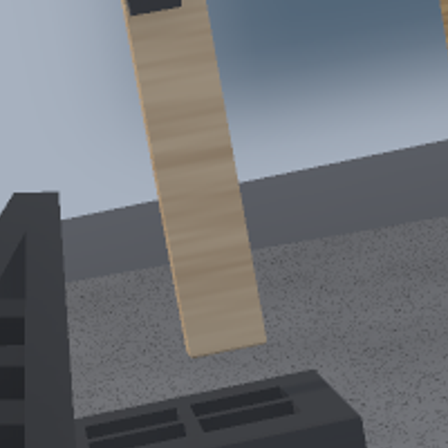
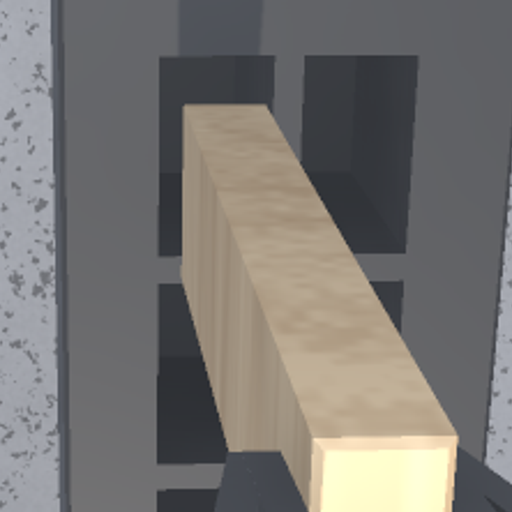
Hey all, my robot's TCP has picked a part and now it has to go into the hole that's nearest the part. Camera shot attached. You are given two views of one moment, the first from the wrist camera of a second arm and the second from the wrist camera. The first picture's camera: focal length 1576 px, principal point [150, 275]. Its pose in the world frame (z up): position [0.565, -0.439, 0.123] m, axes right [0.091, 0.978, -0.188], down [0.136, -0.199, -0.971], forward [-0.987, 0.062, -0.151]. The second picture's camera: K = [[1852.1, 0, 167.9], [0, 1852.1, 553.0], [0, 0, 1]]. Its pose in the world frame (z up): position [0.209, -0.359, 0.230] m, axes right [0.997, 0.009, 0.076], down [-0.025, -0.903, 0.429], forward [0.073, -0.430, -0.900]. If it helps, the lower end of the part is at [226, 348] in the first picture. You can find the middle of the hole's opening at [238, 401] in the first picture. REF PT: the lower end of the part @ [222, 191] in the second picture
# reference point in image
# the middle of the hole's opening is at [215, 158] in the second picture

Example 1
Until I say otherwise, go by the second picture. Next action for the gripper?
It's lined up and straight, so push it straight in.
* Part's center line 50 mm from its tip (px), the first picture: [185, 123]
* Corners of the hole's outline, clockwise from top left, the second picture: [159, 56], [275, 55], [268, 255], [158, 256]
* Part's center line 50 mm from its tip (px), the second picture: [289, 361]
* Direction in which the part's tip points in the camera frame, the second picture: [-0.07, -0.43, 0.90]
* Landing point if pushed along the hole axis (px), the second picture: [210, 162]
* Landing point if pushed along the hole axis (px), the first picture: [236, 400]
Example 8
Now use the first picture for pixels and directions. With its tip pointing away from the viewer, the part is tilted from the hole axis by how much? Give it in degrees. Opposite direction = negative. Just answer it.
0
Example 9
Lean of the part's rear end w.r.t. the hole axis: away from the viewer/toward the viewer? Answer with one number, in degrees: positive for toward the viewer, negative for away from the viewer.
0
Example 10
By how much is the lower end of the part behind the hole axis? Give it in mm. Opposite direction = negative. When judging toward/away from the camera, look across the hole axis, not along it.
0.5
